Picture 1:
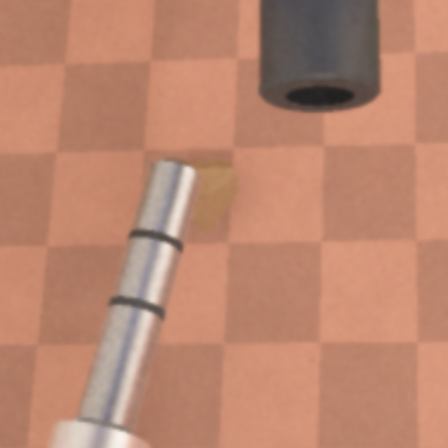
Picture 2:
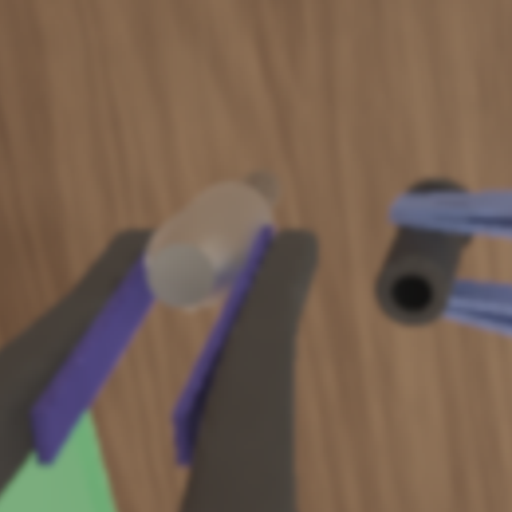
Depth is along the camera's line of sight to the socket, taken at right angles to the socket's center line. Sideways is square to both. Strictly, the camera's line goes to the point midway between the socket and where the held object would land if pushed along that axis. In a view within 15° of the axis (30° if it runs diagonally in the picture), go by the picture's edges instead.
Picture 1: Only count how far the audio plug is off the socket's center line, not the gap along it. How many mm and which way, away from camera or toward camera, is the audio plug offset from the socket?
24.8 mm away from the camera.
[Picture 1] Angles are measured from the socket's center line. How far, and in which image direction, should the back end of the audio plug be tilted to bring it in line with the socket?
12° to the right
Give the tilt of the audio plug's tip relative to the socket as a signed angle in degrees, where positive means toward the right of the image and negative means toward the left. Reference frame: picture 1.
+12°
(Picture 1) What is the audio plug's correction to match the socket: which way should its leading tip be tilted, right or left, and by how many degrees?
Left, 12 degrees
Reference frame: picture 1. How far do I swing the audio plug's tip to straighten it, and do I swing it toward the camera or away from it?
8°, toward the camera
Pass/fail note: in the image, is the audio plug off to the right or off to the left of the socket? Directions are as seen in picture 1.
Off to the left
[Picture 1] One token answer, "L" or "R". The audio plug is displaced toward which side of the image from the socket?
L
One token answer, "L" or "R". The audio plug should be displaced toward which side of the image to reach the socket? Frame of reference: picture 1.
R
